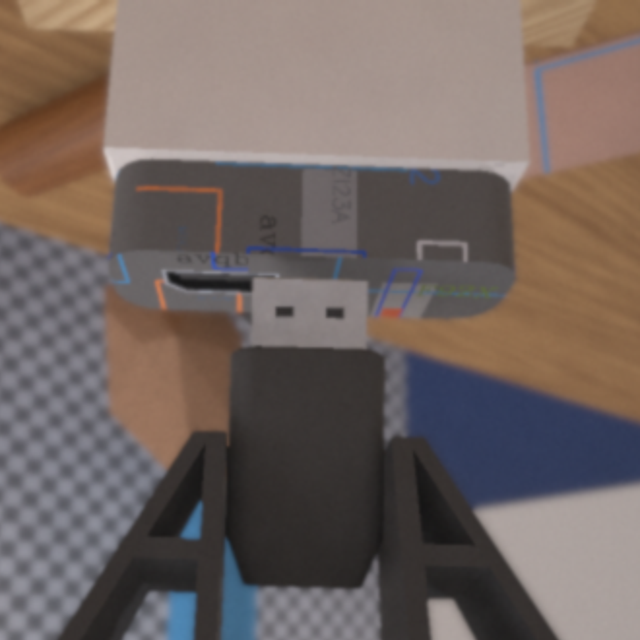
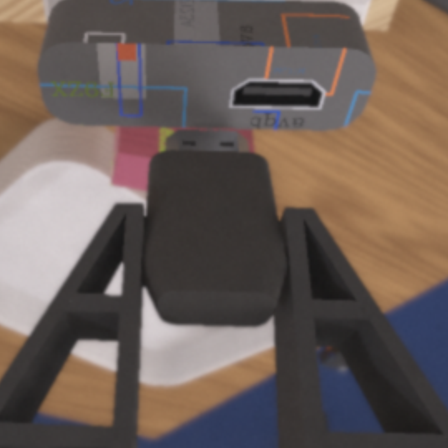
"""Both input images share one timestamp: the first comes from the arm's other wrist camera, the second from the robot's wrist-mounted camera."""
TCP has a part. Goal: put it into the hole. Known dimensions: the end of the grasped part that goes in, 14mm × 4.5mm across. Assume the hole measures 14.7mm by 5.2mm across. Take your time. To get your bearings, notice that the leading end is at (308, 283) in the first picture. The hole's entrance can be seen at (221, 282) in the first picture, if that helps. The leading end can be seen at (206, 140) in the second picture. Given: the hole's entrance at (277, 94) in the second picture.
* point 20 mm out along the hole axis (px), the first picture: (214, 423)
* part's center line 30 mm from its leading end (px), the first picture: (303, 524)
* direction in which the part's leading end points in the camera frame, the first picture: [0.03, -1.00, 0.06]
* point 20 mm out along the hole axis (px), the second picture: (291, 183)
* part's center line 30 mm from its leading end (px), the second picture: (213, 266)
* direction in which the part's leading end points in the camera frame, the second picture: [0.02, -0.68, 0.73]
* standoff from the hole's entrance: 3.6 mm
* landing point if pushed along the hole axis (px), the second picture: (205, 126)
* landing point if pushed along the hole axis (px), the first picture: (309, 258)
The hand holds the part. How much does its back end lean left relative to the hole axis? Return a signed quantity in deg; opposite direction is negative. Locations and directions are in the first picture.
0
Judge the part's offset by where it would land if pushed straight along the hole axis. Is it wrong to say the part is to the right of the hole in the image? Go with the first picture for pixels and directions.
No
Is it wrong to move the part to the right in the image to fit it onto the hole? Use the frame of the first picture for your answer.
Yes
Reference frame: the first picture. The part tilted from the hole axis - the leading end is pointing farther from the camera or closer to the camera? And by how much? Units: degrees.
closer, 9°
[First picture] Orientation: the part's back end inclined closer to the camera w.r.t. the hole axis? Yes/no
no
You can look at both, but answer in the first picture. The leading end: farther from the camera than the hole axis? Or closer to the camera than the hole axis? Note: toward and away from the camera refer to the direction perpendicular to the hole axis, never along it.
closer
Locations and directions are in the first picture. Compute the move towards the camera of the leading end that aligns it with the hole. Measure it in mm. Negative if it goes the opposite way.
-7.3
